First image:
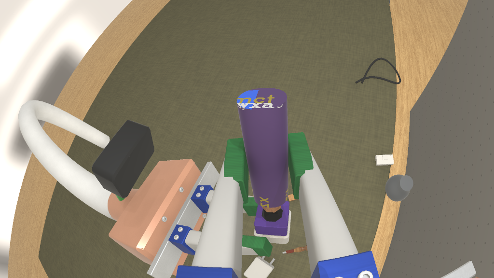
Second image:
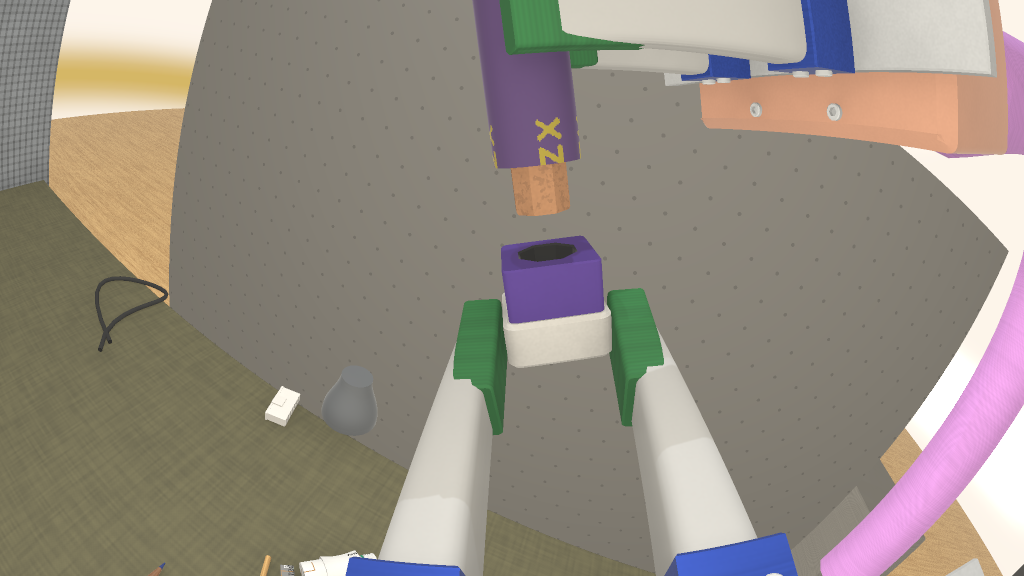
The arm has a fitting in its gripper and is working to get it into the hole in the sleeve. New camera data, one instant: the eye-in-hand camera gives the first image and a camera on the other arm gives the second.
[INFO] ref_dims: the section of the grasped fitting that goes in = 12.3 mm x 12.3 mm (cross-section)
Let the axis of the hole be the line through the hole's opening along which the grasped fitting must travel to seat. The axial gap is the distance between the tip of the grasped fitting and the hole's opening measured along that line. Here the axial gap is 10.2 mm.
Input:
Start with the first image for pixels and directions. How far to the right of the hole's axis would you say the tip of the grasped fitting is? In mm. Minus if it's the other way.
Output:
0

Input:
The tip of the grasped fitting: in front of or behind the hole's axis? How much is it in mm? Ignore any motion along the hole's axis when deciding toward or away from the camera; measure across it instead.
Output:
0 mm

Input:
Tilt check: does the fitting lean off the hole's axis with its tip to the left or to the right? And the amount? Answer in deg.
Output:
0 deg
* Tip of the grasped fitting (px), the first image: (271, 204)
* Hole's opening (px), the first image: (272, 212)
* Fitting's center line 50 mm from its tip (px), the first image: (266, 145)
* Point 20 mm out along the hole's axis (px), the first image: (270, 195)
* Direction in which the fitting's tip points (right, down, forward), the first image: [0.12, 0.80, 0.59]
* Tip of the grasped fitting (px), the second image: (542, 209)
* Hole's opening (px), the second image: (547, 251)
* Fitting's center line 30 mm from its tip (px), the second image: (527, 81)
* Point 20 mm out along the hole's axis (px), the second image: (537, 168)
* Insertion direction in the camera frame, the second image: [0.12, 0.93, 0.35]
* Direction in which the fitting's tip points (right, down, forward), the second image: [0.12, 0.93, 0.35]
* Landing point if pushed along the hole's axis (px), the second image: (547, 251)
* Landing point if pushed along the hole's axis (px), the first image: (272, 213)
